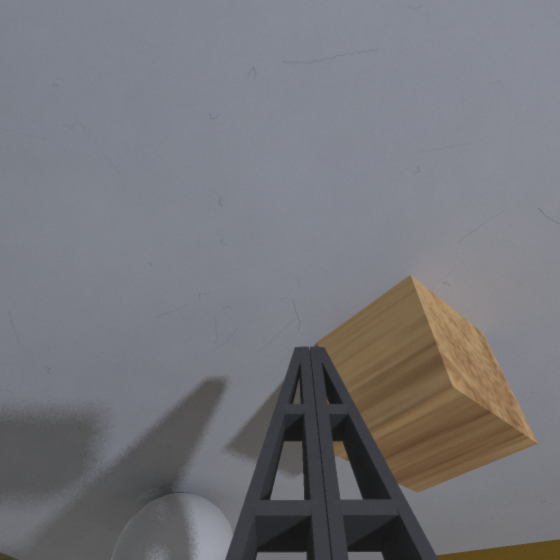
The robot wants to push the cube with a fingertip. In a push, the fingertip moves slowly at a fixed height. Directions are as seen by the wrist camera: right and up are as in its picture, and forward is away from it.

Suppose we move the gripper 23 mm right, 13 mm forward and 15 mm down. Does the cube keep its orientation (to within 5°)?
Yes
